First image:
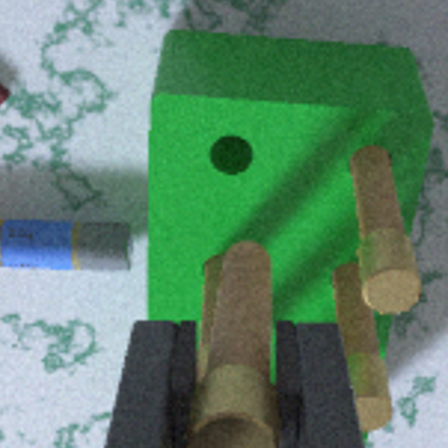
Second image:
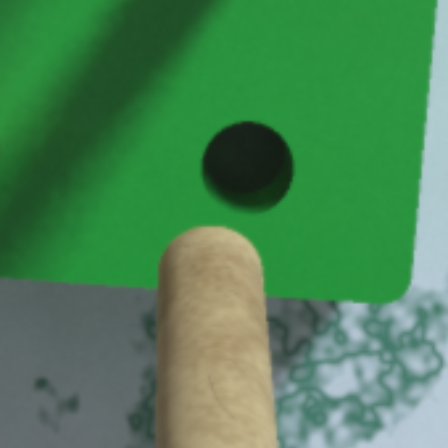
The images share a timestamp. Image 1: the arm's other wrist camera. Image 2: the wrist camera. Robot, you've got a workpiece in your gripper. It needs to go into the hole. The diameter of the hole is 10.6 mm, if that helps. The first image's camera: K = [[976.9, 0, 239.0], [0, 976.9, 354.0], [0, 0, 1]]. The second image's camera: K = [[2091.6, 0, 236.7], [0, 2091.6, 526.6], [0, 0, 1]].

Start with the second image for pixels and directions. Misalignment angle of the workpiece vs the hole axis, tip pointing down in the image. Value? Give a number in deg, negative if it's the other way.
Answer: -17
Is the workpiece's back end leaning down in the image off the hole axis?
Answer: yes
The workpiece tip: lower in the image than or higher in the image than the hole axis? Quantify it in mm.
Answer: lower, 5 mm
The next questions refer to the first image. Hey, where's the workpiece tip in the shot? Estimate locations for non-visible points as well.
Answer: (247, 263)
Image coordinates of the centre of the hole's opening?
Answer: (231, 155)
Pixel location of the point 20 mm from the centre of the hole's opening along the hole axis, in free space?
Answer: (229, 198)
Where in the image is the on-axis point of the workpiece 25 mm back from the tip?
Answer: (244, 305)
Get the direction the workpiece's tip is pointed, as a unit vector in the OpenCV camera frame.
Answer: [0.03, -0.38, 0.93]
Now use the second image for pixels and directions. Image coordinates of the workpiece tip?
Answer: (209, 269)
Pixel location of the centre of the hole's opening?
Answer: (247, 168)
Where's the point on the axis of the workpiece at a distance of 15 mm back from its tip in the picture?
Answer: (212, 345)
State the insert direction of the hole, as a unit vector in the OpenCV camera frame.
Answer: [-0.01, -0.24, 0.97]
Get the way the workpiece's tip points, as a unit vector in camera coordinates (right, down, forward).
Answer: [-0.03, -0.52, 0.85]
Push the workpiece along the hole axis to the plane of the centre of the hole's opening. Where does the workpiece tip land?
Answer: (208, 211)
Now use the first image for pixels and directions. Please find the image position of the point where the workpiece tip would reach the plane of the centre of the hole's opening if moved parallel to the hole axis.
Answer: (249, 136)
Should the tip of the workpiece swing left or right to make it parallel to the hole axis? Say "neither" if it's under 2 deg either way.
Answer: neither
